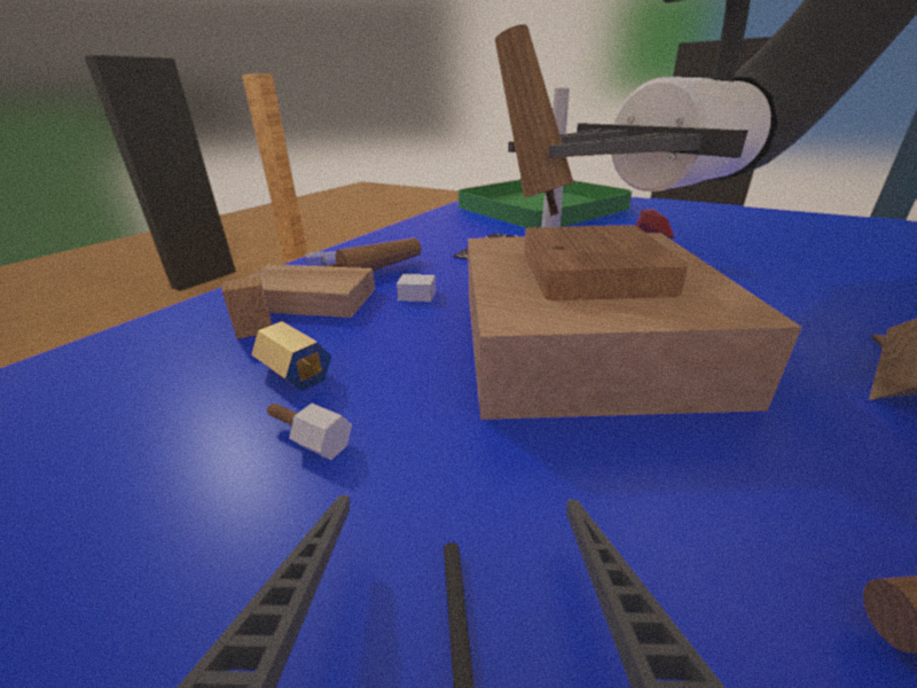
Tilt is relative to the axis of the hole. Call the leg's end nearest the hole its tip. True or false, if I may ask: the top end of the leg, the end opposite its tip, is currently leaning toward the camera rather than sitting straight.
False
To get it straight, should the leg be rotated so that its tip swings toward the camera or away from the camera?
Away from the camera
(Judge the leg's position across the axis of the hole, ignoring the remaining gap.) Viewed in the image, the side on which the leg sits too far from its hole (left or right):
Left
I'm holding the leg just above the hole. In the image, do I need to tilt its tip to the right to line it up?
No
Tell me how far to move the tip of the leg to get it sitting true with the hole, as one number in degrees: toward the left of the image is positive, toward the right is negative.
18.5°
